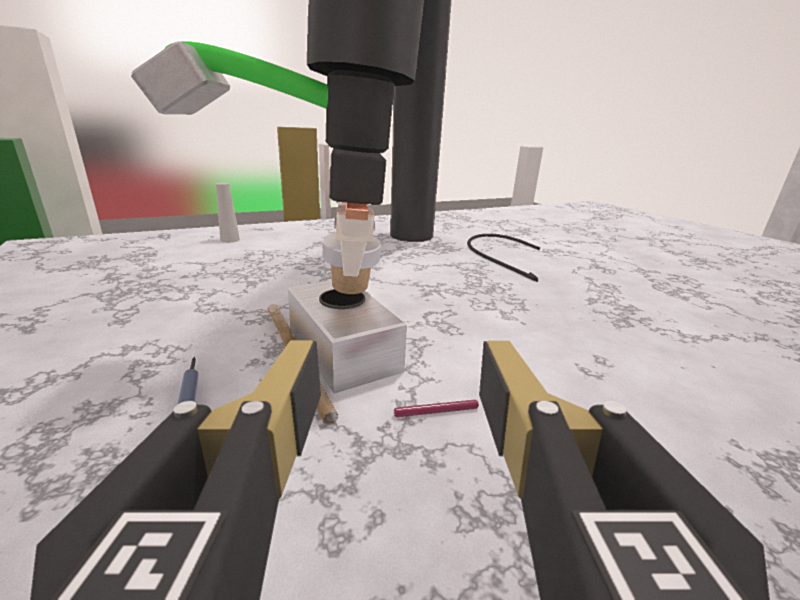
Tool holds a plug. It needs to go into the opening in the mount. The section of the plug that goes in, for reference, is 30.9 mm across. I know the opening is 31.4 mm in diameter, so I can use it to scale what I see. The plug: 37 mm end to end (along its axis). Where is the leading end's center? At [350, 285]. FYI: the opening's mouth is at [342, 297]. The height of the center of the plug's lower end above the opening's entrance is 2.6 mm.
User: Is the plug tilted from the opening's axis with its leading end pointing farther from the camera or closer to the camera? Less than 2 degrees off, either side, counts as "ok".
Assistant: farther
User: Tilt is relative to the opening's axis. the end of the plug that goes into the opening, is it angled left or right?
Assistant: left
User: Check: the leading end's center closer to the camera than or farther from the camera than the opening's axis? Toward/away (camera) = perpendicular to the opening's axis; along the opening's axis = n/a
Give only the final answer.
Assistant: farther
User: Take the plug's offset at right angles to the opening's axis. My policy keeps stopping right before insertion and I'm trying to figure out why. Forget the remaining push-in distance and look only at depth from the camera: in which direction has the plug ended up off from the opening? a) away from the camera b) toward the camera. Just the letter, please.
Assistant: a
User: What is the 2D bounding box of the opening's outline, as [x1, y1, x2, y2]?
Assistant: [321, 288, 363, 305]
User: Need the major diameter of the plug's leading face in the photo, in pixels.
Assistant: 36 px
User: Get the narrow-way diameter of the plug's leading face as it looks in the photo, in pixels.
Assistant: 16 px
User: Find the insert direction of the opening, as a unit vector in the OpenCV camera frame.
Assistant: [-0.04, 0.91, 0.41]
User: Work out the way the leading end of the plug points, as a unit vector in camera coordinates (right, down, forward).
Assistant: [-0.11, 0.87, 0.49]
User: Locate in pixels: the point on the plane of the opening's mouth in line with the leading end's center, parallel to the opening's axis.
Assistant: [350, 288]
